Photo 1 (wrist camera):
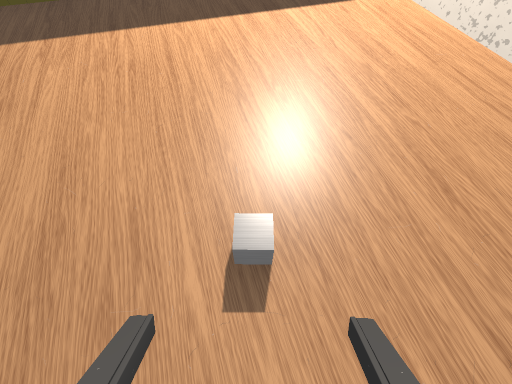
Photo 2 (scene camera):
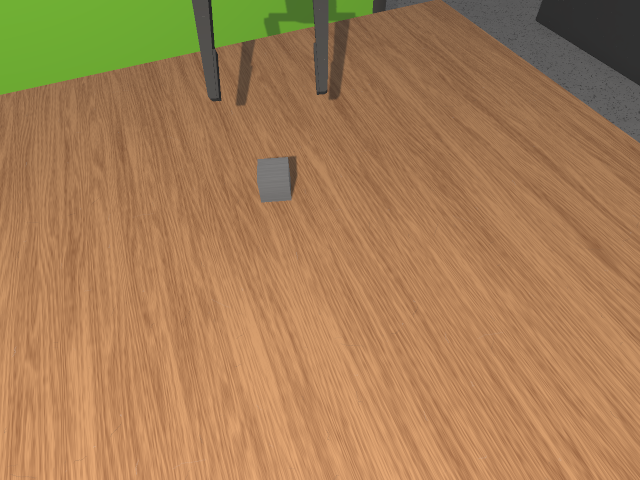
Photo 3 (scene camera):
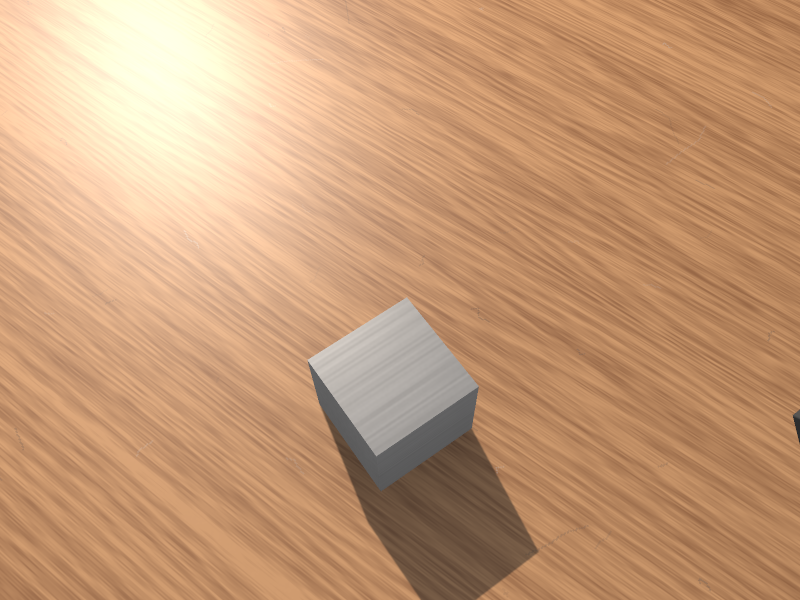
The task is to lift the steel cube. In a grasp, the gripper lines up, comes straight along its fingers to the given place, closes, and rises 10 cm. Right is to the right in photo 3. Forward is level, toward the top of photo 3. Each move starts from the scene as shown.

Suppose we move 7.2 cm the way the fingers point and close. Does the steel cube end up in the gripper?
Yes.

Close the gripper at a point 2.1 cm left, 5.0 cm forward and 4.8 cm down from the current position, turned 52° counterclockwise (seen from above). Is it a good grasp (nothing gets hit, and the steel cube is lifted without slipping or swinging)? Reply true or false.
false

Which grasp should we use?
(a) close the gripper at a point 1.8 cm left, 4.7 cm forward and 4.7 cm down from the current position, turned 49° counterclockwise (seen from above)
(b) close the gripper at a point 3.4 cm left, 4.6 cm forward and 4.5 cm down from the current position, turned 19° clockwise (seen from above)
(b)

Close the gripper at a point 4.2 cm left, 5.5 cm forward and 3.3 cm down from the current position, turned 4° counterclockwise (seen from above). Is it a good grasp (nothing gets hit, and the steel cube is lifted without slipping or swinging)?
Yes

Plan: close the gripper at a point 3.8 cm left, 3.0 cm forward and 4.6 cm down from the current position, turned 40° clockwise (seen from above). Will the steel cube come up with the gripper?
No.

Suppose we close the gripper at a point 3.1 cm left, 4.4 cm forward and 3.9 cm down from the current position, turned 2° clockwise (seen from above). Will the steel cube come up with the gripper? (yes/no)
yes

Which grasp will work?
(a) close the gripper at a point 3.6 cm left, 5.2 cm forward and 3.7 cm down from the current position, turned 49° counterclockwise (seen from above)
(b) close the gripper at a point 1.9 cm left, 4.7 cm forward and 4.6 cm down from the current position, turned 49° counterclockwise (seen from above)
(a)

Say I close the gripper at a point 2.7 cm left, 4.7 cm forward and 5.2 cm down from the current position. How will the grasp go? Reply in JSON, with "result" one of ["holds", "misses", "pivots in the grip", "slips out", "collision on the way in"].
{"result": "holds"}
